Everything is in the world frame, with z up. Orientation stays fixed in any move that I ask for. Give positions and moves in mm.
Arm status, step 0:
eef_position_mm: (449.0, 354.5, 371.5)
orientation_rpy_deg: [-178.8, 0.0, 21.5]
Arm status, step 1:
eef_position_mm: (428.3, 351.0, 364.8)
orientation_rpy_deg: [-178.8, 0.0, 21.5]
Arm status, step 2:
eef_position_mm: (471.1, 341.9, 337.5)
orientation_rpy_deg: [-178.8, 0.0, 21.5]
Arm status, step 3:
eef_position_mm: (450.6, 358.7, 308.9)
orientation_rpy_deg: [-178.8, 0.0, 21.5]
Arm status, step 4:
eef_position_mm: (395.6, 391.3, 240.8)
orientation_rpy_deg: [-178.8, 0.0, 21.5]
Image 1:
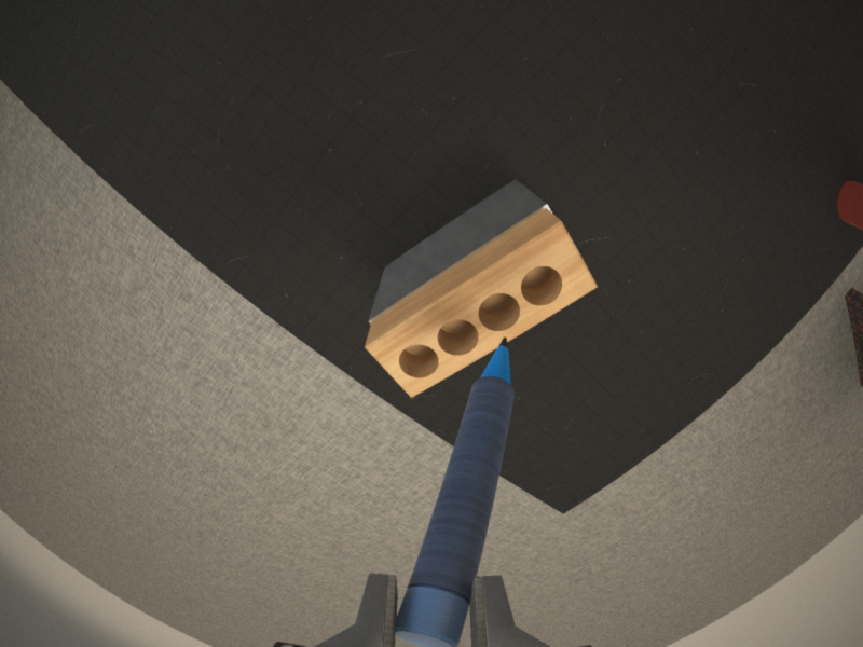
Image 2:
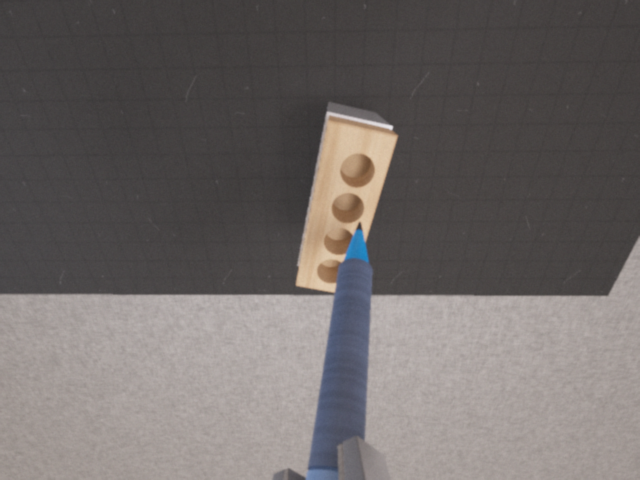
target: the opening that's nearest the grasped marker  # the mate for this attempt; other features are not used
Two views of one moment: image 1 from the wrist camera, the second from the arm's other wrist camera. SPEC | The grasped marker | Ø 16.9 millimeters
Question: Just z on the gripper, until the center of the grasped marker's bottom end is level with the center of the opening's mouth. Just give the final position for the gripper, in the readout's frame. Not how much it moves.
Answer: (395.6, 391.3, 230.2)

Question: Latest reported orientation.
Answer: [-178.8, 0.0, 21.5]

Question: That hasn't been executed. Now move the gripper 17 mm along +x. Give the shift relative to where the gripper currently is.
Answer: (17.0, 0.0, 0.0)

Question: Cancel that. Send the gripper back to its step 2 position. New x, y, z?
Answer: (471.1, 341.9, 337.5)
